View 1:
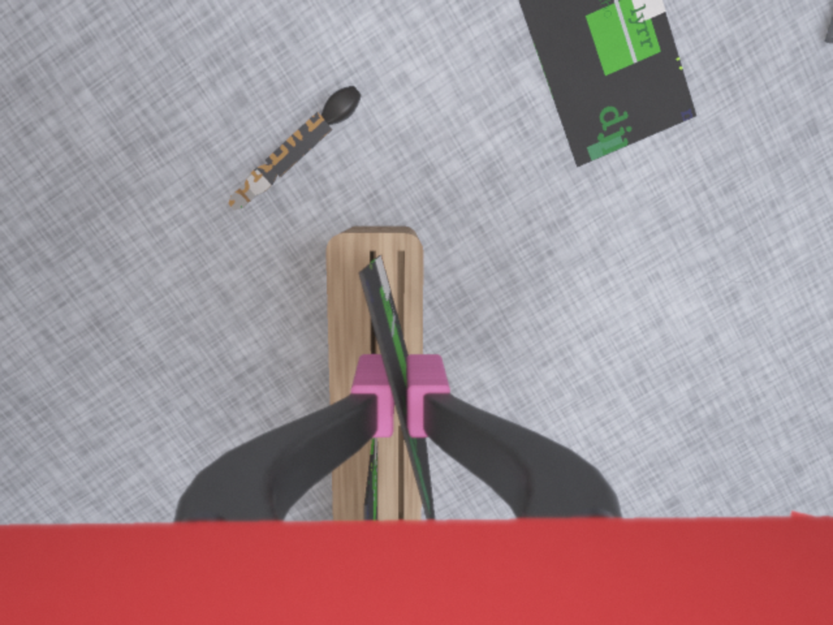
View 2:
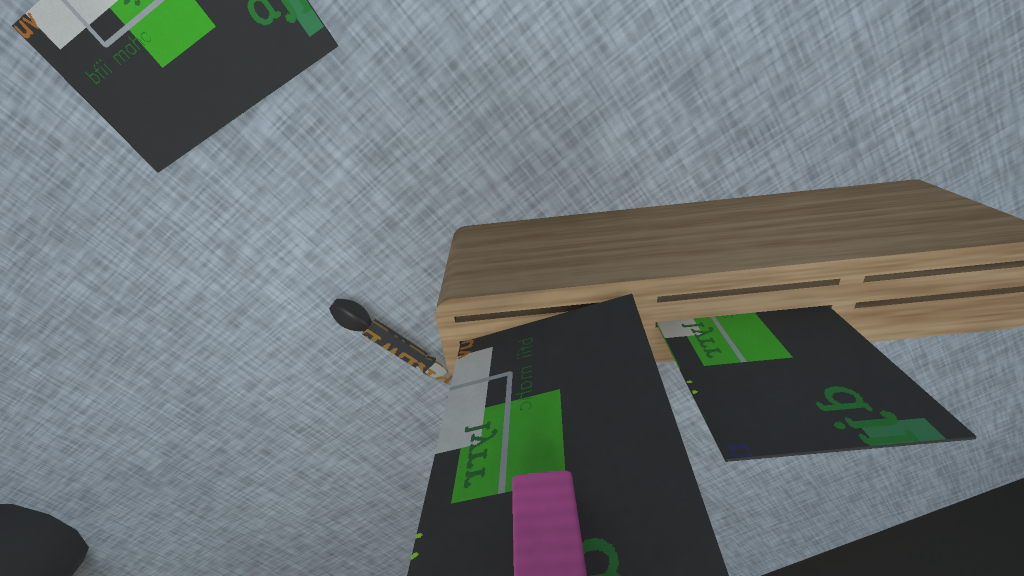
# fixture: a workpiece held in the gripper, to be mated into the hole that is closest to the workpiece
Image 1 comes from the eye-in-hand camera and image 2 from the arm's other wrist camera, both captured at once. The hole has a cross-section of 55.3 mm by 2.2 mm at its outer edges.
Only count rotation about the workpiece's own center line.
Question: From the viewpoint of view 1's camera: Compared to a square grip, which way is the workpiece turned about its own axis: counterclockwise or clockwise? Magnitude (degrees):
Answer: 15° counterclockwise
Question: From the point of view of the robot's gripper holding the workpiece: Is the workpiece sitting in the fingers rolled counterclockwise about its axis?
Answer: yes
